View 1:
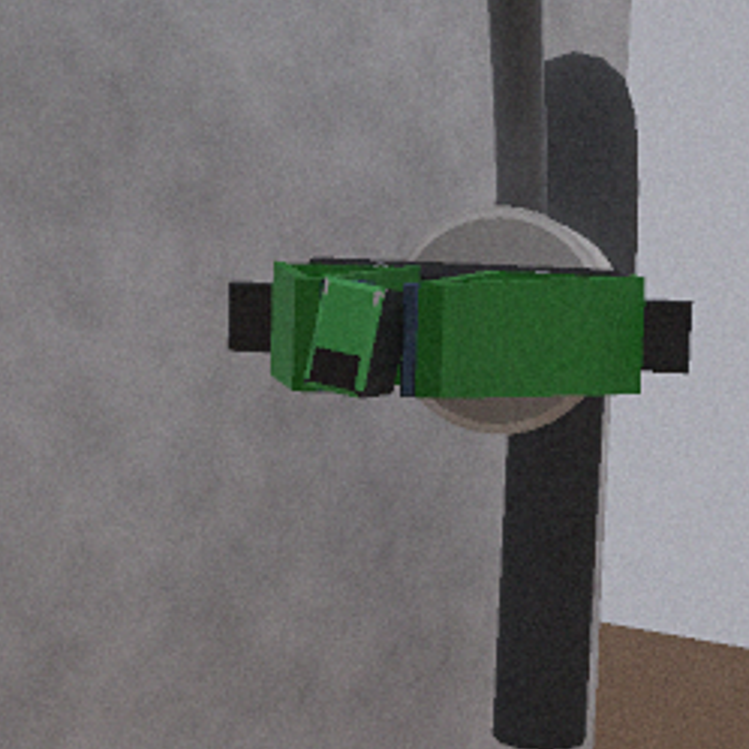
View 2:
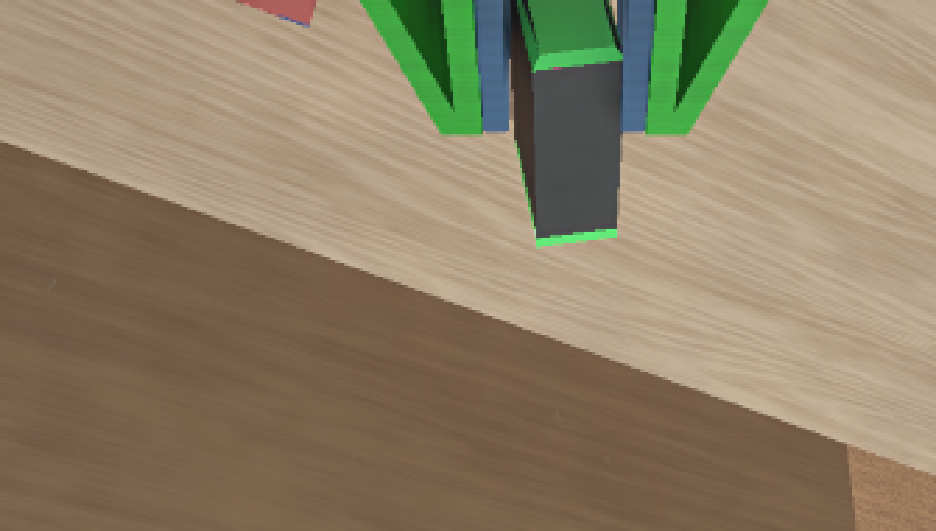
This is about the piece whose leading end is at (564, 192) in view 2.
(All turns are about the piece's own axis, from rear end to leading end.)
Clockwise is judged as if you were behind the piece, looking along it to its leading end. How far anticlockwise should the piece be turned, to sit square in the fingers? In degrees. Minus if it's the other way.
-10

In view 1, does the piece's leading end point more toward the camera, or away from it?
toward
